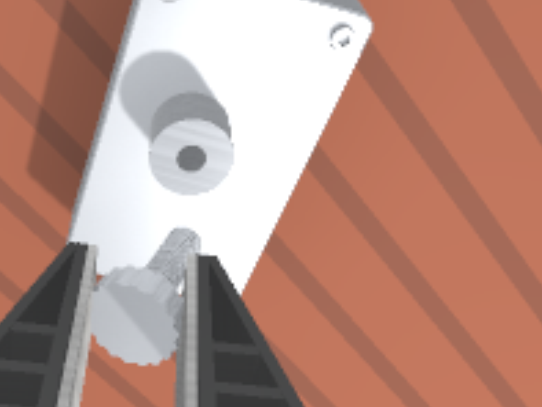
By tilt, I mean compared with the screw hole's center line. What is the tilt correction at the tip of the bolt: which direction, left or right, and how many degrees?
Left, 21°
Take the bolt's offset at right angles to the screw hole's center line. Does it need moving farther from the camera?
Yes.
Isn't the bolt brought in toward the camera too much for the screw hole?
Yes
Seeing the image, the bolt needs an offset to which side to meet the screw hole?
The right
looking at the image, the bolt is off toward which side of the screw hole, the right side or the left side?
the left side
